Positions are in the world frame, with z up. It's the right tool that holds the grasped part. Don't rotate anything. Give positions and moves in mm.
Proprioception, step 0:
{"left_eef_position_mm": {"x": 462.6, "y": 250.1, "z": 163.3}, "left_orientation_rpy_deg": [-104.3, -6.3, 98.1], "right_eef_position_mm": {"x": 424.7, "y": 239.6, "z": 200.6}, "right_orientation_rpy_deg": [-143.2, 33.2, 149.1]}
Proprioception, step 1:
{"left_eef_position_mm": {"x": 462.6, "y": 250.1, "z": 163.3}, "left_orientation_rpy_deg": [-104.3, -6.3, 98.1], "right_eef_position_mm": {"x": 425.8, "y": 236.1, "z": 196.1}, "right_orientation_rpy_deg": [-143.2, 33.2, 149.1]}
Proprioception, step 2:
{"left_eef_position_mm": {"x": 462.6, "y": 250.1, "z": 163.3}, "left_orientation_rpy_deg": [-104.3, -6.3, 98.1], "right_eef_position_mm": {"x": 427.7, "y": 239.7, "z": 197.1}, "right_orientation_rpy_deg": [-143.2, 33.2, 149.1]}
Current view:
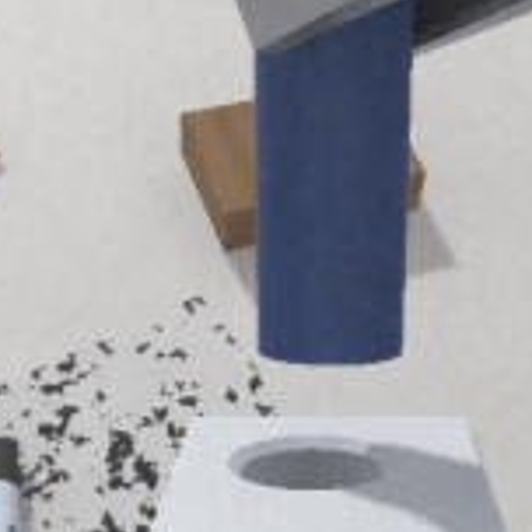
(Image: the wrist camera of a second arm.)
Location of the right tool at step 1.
{"x": 425.8, "y": 236.1, "z": 196.1}

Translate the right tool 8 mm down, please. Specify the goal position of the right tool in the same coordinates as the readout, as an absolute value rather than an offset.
{"x": 427.7, "y": 239.7, "z": 189.1}

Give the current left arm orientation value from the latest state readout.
[-104.3, -6.3, 98.1]
